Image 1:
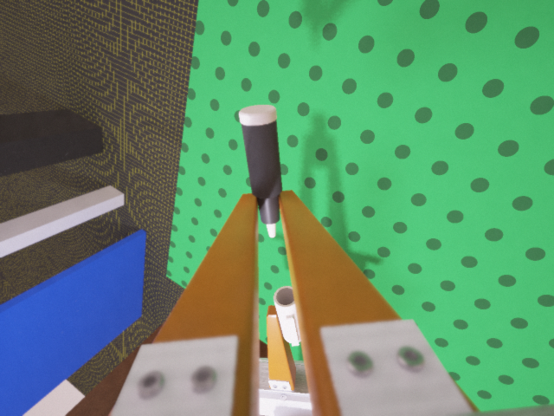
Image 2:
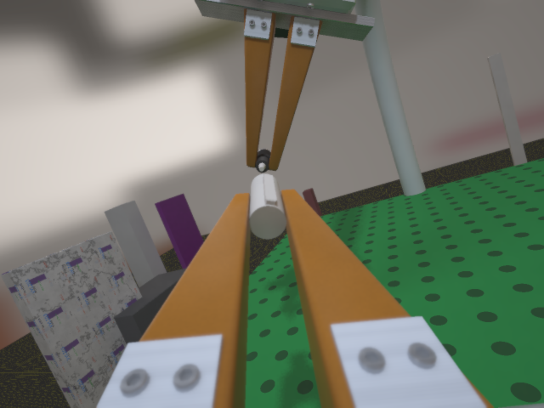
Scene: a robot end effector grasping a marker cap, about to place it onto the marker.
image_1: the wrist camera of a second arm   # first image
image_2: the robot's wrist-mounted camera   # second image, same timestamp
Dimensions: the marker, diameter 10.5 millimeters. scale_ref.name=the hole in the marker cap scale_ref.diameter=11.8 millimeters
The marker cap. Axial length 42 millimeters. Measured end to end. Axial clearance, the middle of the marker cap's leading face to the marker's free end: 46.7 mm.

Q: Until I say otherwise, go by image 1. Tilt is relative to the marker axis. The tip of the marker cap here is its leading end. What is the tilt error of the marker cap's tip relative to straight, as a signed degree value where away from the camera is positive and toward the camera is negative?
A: -5°
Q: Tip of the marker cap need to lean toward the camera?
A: No
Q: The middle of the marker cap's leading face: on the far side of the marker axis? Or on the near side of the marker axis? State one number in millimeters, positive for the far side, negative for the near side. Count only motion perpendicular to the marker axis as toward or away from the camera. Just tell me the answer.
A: 0
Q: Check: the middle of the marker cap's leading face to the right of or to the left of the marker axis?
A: right
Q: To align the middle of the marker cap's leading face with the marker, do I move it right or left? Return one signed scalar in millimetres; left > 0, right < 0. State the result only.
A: 4
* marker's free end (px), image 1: [272, 235]
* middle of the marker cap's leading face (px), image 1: [285, 296]
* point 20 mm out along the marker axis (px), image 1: [275, 264]
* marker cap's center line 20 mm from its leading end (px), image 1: [289, 314]
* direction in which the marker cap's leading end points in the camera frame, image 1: [-0.15, -0.78, -0.61]
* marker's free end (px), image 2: [261, 169]
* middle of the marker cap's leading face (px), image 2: [264, 186]
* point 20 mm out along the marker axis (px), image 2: [260, 175]
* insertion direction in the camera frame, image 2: [0.00, -0.30, 0.95]
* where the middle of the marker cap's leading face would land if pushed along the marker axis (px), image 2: [266, 170]
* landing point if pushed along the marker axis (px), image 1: [279, 234]
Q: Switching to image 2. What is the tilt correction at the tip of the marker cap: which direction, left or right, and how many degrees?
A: Right, 3°
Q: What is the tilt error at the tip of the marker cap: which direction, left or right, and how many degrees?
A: Left, 3°
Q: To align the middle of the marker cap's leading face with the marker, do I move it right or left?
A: left
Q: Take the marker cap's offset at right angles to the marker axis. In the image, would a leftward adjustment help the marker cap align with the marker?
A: Yes
